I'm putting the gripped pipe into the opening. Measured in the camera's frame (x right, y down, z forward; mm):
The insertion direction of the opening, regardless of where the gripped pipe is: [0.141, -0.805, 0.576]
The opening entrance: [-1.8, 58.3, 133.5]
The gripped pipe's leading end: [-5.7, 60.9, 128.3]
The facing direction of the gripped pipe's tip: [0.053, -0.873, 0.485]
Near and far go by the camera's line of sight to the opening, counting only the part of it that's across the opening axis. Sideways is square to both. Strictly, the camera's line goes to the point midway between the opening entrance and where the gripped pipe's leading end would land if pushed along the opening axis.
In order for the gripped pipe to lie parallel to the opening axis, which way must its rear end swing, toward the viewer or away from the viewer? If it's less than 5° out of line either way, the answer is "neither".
toward
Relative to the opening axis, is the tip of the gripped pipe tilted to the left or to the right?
left
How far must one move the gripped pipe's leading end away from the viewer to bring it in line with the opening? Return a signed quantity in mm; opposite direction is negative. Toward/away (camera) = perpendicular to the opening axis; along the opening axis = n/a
+3
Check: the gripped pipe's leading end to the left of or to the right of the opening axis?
left
